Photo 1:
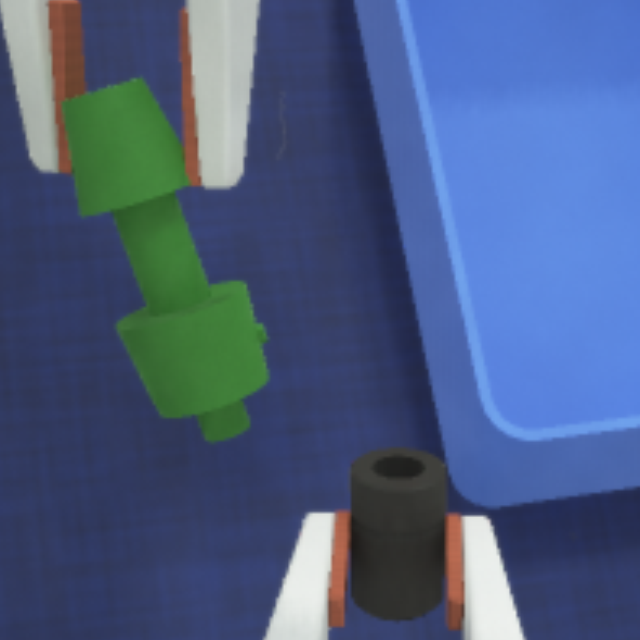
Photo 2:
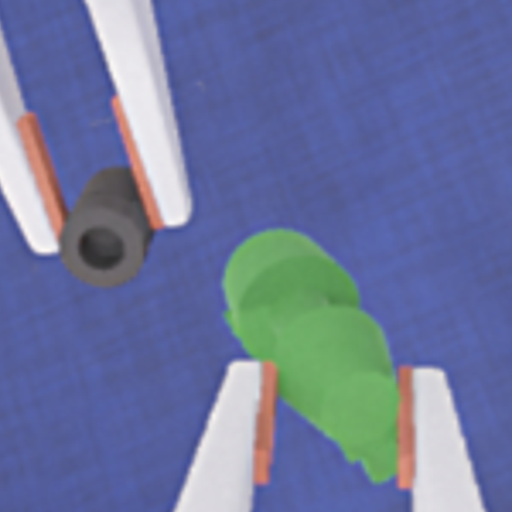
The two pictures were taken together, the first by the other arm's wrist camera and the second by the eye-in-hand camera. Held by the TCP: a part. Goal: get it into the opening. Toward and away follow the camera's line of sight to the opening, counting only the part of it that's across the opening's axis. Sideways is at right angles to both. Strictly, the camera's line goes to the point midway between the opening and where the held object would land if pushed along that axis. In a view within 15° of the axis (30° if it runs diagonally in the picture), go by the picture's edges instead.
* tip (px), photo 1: (228, 432)
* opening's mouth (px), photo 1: (398, 467)
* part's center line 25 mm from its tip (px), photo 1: (171, 279)
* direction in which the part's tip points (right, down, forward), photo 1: [0.27, 0.89, 0.37]
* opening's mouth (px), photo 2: (101, 248)
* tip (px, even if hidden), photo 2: (266, 263)
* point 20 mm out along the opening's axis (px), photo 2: (79, 295)
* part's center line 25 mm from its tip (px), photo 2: (306, 324)
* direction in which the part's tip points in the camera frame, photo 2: [-0.38, -0.45, 0.81]
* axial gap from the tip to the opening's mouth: 1 mm
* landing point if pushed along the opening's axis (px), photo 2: (267, 260)
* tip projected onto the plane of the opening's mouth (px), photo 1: (228, 440)

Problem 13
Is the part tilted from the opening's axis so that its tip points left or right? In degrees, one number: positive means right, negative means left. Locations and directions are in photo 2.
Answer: -18

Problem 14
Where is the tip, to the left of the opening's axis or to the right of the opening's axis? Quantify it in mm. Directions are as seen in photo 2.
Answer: 27 mm right

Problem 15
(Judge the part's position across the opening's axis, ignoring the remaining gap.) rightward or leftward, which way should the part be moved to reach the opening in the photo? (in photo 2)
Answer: leftward
